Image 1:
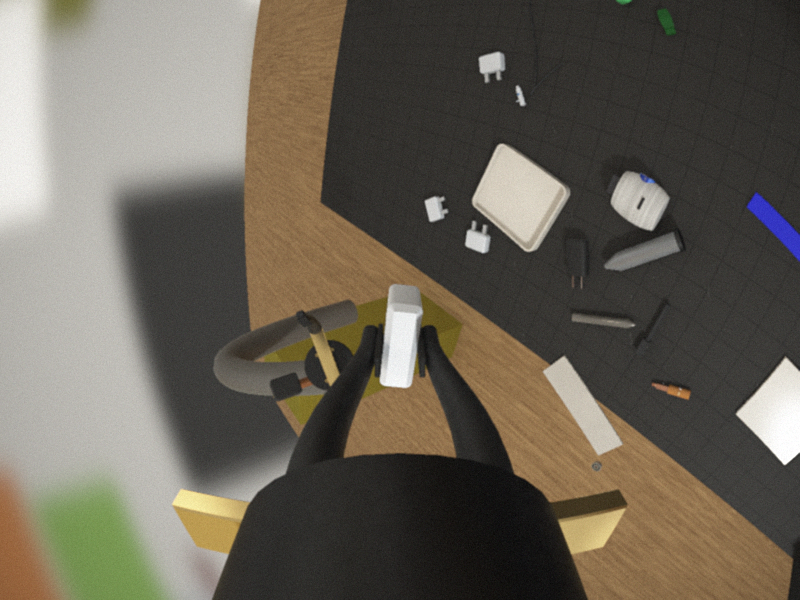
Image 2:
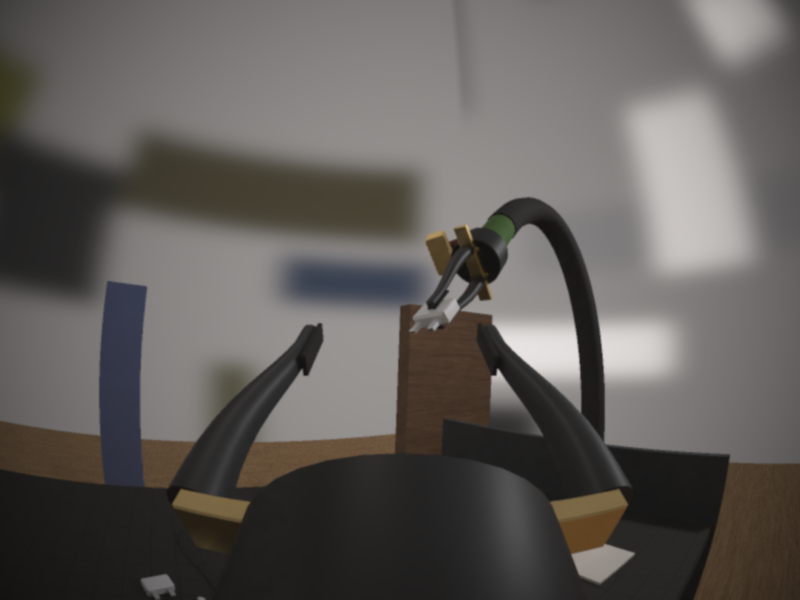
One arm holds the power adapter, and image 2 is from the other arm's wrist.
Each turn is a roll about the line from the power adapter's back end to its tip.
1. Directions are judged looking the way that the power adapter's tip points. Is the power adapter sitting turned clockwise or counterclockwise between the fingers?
Clockwise
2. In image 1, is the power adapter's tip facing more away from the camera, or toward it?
Away
